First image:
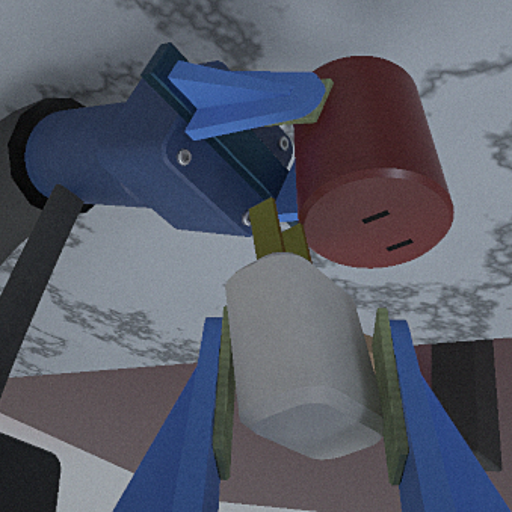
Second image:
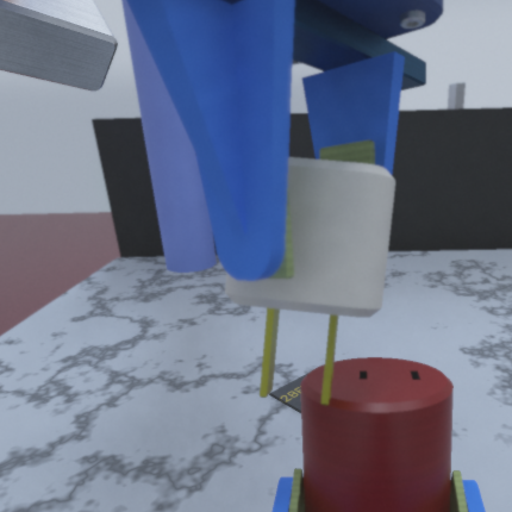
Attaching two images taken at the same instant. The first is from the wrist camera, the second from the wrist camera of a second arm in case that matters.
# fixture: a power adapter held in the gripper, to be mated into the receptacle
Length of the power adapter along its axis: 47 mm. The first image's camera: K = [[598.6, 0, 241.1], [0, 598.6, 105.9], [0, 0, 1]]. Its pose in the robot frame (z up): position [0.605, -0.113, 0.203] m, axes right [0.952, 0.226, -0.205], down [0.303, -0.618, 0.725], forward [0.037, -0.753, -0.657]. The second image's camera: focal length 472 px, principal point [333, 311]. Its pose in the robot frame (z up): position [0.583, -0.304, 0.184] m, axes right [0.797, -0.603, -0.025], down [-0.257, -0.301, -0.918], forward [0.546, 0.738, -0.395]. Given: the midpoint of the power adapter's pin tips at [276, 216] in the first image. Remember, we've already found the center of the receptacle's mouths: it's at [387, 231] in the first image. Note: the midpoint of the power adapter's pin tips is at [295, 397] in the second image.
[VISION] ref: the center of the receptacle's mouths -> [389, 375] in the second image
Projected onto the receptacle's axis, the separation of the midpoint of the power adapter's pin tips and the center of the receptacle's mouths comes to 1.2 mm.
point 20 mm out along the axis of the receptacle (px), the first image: [402, 306]
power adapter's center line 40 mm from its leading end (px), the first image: [311, 390]
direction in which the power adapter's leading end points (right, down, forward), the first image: [-0.12, -0.66, 0.74]
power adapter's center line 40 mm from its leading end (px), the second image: [313, 205]
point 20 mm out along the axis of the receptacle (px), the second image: [389, 294]
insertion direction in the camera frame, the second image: [0.02, 0.98, 0.19]
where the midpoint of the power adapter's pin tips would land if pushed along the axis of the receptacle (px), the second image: [296, 403]
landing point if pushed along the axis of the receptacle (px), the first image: [276, 212]

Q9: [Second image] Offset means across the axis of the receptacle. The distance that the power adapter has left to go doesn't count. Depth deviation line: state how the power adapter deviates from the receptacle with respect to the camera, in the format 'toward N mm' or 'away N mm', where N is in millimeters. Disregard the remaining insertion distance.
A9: toward 17.6 mm

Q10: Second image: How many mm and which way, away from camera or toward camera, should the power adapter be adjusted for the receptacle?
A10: 17.6 mm away from the camera.

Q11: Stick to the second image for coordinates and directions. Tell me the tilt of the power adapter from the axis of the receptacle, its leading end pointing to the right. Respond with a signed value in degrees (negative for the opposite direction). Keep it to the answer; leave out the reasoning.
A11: -7

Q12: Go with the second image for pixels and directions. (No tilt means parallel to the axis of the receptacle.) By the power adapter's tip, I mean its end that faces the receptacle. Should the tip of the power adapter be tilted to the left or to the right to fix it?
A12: The tip should be tilted to the right.

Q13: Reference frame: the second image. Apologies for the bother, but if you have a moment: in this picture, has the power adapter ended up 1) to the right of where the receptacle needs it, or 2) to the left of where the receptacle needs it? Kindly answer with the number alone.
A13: 2

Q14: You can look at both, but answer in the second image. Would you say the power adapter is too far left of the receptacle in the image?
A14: Yes

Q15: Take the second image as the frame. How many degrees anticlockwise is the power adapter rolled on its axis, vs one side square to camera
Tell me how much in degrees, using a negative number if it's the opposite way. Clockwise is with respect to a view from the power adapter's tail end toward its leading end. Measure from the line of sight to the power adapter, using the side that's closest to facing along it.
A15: -7

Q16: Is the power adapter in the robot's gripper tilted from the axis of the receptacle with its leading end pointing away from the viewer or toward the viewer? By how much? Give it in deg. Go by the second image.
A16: toward, 6 degrees

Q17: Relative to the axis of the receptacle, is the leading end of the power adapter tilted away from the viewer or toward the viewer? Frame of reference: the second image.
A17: toward

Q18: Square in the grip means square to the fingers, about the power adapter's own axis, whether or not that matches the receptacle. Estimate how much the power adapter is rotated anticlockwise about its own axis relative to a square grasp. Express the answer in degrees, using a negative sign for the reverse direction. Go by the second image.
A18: +31

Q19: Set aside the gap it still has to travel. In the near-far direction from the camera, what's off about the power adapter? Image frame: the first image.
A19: It's too near the camera.

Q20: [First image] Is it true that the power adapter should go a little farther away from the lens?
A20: Yes
